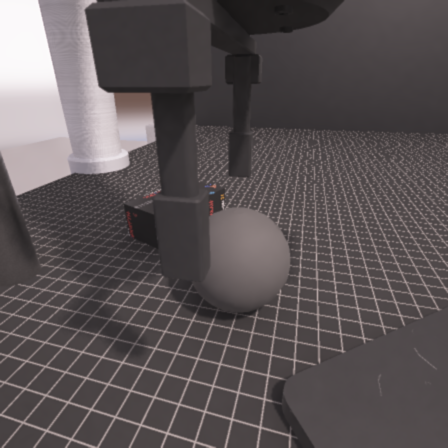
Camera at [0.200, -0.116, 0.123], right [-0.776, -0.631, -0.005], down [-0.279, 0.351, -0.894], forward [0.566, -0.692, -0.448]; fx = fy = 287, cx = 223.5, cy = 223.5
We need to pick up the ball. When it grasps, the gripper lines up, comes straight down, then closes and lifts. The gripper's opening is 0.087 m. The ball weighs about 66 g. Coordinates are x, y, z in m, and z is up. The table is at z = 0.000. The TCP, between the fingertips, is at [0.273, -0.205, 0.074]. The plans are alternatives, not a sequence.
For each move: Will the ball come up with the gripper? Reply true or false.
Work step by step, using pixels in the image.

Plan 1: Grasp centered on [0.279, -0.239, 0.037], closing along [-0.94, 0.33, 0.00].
Open fingertips: [214, 217] and [307, 283]
Their height above the table: 0.037 m
Way in: clear.
The fingers overlap it by 0.022 m from their tips.
Width at the pads: 0.055 m
Once gripped, the pads press on it about 15° from head-on.
Weight: about 66 g
Center of mass: [237, 258], 0.010 m horizontally from the middle of where it's gripped
The pads can hold that.
Answer: true

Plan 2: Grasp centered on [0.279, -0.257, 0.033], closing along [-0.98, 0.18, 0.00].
Open fingertips: [223, 216] and [330, 268]
Their height above the table: 0.033 m
Way in: clear.
The fingers overlap it by 0.016 m from their tips.
They only catch its edge, so the first finger pushes it aside.
Answer: false

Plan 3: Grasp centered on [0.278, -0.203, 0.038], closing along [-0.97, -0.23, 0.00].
Open fingertips: [142, 252] and [300, 297]
Their height above the table: 0.038 m
Way in: clear.
The fingers overlap it by 0.010 m from their tips.
They meet a corner or a slope.
That's too steep for friction to hold.
Answer: false

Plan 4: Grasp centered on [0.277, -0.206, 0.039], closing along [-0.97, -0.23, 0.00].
Open fingertips: [148, 249] and [307, 293]
Their height above the table: 0.039 m
Way in: clear.
The fingers overlap it by 0.012 m from their tips.
They meet a corner or a slope.
That's too steep for friction to hold.
Answer: false

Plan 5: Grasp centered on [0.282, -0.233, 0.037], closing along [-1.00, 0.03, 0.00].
Open fingertips: [189, 224] and [311, 276]
Their height above the table: 0.037 m
Way in: clear.
The fingers overlap it by 0.023 m from their tips.
Width at the pads: 0.057 m
Once gripped, the pads press on it about 10° from head-on.
Weight: about 66 g
Center of mass: [237, 258], 0.003 m horizontally from the middle of where it's gripped
The pads can hold that.
Answer: true
